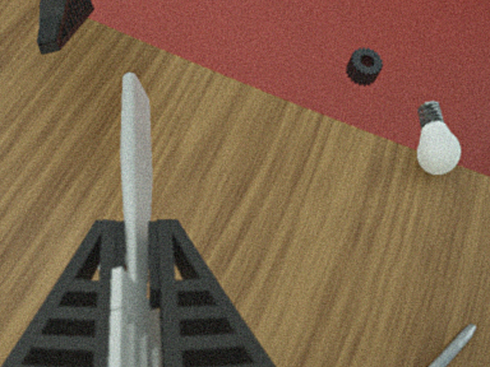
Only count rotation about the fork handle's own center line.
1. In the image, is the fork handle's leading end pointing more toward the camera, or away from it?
Away
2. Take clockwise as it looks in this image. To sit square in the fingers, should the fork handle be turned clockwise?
Yes
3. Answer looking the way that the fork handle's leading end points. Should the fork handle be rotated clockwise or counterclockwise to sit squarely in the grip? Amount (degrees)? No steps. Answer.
25 degrees clockwise
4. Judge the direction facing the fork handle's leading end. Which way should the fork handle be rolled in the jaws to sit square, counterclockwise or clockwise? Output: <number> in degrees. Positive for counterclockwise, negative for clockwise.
25
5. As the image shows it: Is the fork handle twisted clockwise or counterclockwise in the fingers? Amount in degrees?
25 degrees counterclockwise
